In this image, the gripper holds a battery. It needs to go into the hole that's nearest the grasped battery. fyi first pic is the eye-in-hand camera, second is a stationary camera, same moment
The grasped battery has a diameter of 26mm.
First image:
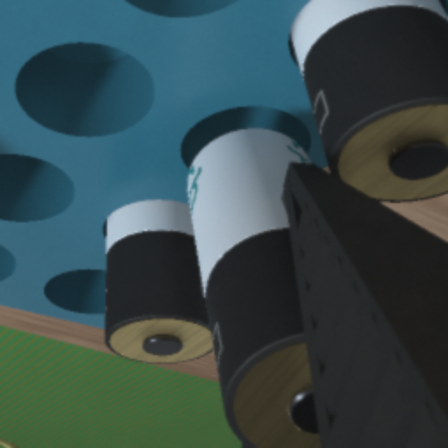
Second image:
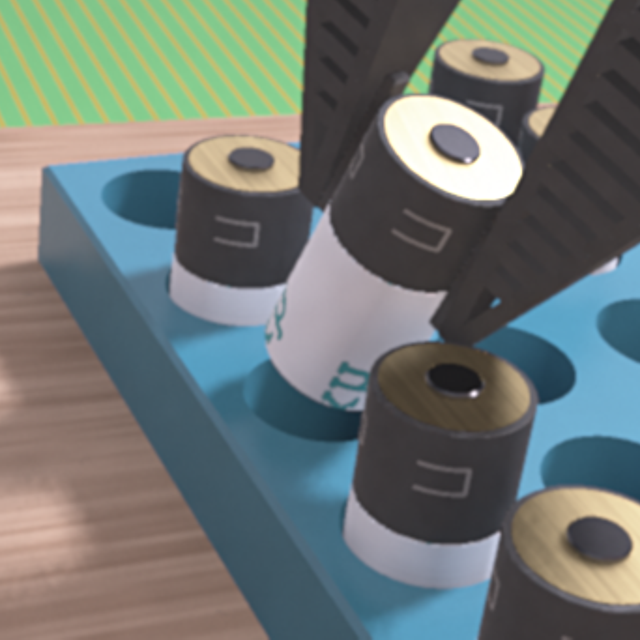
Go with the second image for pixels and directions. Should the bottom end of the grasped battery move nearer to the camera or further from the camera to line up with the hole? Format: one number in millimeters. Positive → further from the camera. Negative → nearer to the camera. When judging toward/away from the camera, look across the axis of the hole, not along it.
0.0
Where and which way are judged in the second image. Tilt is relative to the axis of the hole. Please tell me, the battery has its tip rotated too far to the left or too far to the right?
Too far to the left.
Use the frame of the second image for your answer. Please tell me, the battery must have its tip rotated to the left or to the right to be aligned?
To the right.
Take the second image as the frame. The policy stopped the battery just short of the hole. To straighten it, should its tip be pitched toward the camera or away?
Its tip should be pitched toward the camera.
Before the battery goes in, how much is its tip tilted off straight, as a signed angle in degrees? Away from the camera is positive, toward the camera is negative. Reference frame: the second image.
+11°
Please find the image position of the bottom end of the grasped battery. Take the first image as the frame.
(249, 181)
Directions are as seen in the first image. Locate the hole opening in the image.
(245, 148)
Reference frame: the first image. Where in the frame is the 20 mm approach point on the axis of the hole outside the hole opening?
(259, 230)
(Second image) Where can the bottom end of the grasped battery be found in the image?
(333, 353)
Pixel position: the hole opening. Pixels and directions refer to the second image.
(321, 395)
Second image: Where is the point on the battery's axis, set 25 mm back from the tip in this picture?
(389, 255)
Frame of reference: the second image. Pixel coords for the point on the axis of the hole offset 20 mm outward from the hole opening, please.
(335, 299)
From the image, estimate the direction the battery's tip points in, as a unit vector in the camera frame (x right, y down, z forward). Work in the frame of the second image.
[-0.39, 0.71, 0.59]
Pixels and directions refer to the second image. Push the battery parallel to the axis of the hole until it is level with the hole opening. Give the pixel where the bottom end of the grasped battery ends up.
(326, 396)
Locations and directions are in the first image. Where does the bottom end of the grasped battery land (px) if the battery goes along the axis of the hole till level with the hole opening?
(243, 146)
